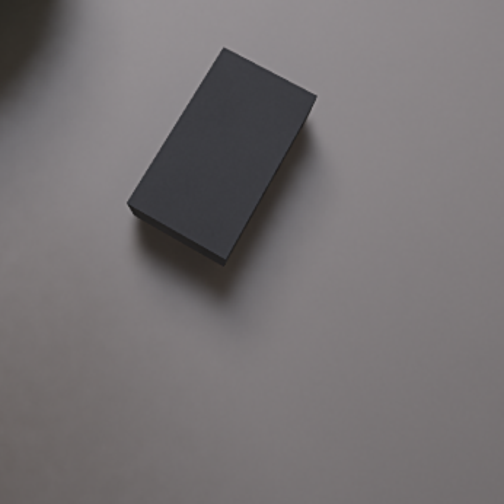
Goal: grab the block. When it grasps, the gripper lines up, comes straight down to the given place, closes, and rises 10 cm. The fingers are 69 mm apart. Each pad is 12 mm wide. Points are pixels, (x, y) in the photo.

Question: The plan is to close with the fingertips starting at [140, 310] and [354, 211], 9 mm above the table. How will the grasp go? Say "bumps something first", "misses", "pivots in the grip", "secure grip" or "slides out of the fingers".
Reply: slides out of the fingers
